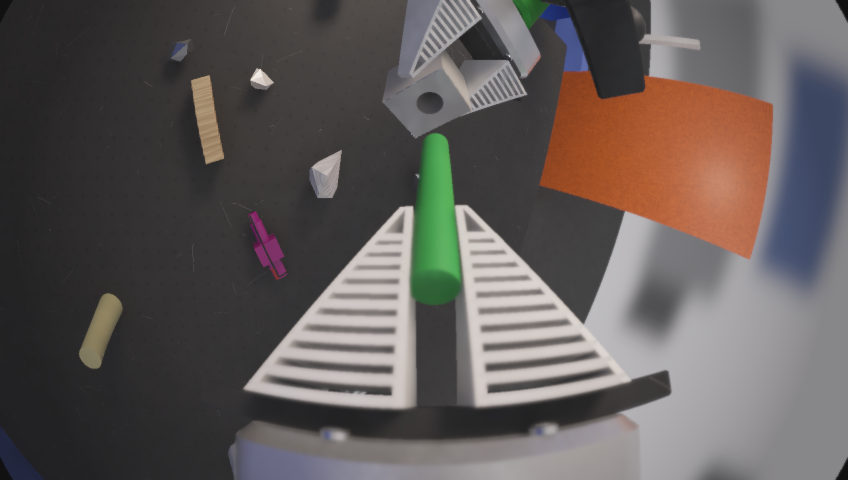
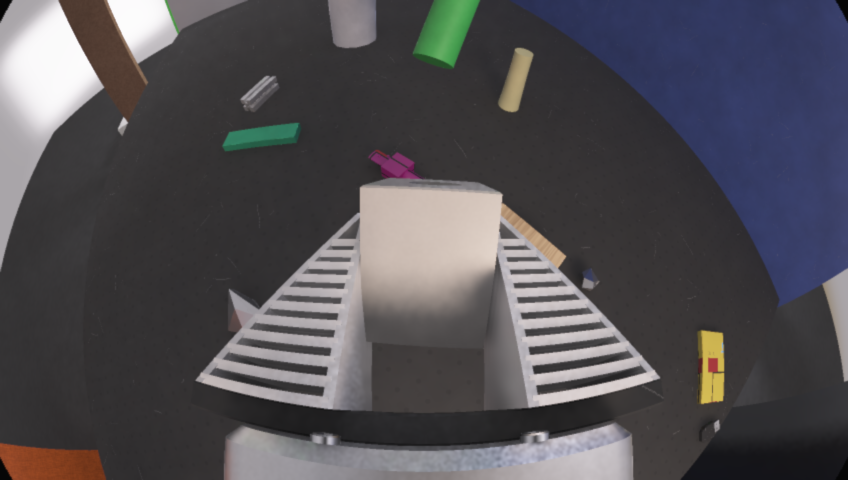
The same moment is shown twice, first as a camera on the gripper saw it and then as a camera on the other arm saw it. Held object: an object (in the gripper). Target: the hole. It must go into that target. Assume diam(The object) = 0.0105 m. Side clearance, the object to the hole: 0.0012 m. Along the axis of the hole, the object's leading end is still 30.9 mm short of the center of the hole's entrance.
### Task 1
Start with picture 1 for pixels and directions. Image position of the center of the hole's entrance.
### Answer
x=429, y=103
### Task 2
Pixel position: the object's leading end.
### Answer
x=435, y=145
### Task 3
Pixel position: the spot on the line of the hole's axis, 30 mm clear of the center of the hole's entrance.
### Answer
x=431, y=141
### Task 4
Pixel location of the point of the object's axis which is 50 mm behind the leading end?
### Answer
x=434, y=213
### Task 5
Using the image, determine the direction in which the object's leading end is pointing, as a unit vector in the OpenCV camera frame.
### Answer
[0.04, -0.63, 0.78]
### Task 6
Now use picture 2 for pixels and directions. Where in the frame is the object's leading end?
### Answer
x=432, y=61
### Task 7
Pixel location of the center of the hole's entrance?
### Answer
x=435, y=183
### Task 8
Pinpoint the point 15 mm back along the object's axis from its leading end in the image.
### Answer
x=452, y=10
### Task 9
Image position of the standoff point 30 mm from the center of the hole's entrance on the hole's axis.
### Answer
x=440, y=65
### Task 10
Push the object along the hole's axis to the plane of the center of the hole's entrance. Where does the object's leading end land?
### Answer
x=427, y=183
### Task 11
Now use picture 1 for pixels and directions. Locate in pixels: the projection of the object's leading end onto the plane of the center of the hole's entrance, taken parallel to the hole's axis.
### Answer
x=433, y=105
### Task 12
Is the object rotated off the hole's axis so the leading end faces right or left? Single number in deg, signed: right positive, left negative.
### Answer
+1.3
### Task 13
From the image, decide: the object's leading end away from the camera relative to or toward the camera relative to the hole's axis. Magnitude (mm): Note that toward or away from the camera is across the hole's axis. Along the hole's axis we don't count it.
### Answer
away, 1.3 mm
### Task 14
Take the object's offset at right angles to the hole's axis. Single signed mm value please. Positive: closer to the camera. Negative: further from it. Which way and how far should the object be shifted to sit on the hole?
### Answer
1.3
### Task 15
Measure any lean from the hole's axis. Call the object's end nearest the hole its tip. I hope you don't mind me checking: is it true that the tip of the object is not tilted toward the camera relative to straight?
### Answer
Yes
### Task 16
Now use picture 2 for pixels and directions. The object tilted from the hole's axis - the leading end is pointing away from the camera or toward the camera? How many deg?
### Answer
away, 9.3°
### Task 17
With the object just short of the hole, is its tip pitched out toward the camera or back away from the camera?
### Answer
Back away from the camera
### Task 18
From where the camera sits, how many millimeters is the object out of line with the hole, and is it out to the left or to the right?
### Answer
2.0 mm, to the left
